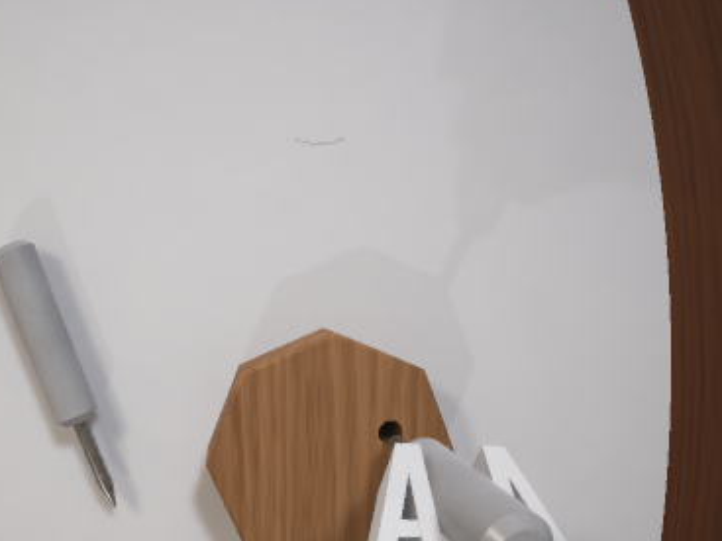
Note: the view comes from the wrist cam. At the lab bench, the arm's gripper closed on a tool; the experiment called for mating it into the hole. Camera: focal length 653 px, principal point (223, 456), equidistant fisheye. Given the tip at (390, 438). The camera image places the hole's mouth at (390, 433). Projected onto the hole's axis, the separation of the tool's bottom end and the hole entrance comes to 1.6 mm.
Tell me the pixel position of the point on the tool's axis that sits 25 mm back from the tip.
(419, 464)
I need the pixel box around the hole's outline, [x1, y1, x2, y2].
[378, 421, 402, 445]
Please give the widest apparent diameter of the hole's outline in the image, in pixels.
25
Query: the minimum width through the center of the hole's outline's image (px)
23
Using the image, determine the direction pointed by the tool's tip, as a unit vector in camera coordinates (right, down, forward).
[-0.01, -0.25, 0.97]
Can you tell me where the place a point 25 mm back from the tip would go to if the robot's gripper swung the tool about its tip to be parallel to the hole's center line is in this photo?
(419, 464)
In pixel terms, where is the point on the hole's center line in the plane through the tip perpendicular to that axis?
(392, 434)
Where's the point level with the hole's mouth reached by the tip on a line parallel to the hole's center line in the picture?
(388, 436)
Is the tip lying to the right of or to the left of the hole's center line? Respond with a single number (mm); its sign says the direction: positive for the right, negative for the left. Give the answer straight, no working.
-1
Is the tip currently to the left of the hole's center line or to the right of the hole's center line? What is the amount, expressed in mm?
1 mm left
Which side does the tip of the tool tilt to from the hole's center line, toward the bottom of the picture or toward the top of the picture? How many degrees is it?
0°
